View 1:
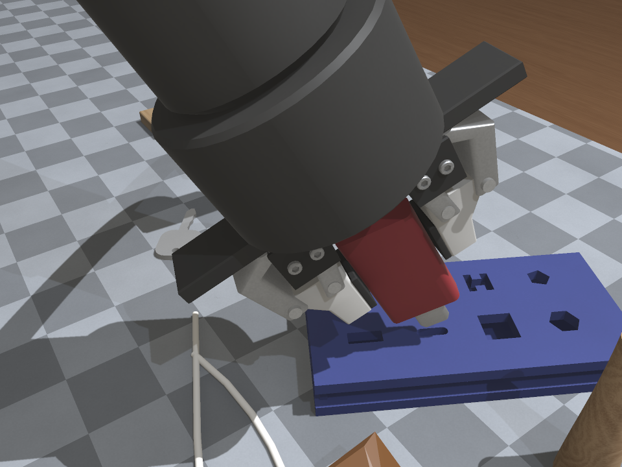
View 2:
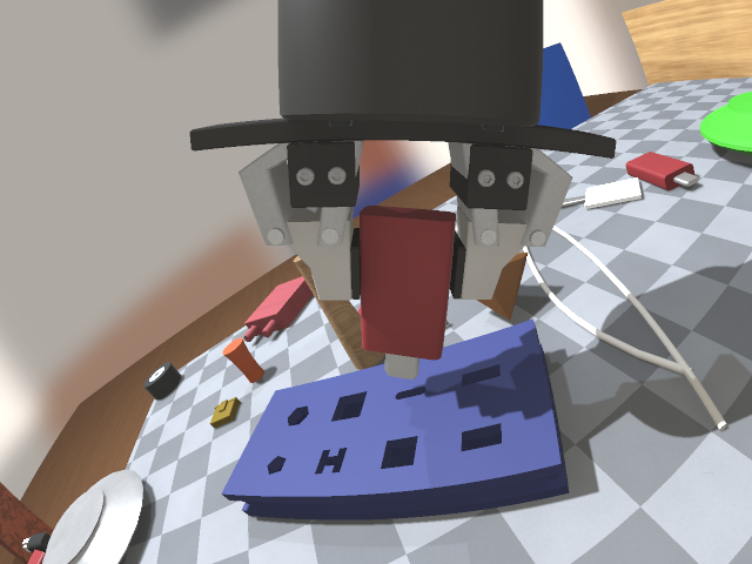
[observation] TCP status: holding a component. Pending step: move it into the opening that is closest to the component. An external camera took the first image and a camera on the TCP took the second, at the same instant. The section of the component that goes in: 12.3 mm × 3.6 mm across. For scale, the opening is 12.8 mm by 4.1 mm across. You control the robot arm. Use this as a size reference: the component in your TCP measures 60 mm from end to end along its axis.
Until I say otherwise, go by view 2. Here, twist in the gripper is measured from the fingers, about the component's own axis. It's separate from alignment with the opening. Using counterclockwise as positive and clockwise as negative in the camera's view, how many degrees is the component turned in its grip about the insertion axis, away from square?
-15°

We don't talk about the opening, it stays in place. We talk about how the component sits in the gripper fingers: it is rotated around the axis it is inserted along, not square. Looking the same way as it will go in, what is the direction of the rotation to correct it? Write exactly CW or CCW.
CCW

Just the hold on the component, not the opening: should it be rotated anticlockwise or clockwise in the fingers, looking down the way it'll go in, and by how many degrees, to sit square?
Anticlockwise, 15°

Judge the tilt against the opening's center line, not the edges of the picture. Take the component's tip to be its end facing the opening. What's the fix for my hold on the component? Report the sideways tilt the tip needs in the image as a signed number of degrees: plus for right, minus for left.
26°

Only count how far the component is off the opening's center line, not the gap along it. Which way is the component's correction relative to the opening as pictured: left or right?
Left

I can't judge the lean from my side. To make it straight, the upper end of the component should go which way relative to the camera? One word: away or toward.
away

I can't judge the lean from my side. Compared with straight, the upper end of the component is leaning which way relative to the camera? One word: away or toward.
toward

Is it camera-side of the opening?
No.

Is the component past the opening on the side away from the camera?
Yes
